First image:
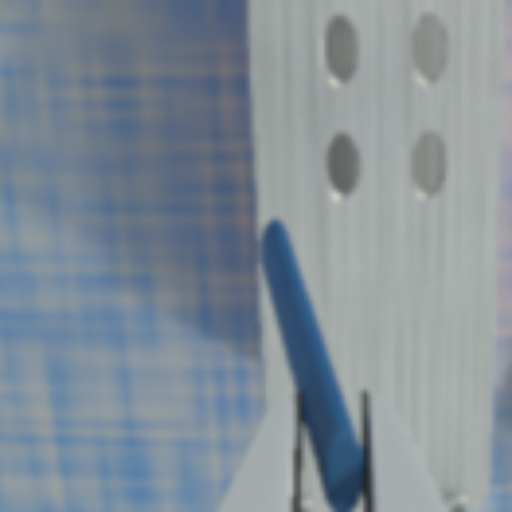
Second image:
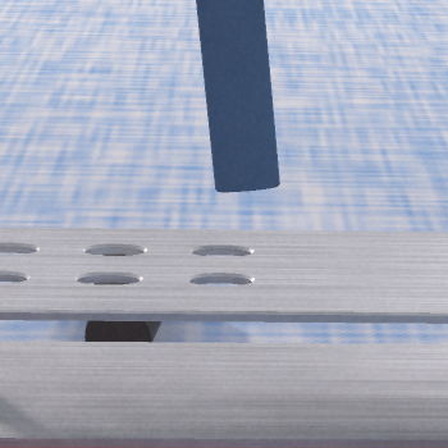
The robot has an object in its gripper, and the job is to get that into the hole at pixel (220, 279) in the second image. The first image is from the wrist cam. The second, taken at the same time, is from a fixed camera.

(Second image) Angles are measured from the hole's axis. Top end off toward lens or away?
away
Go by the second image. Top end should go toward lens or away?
toward
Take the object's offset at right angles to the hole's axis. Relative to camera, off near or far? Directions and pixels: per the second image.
Near
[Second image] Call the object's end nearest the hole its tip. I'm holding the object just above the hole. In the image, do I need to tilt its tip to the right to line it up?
No
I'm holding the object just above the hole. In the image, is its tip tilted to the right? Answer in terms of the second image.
Yes
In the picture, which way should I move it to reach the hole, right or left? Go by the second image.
left
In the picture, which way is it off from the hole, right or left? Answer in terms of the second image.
right
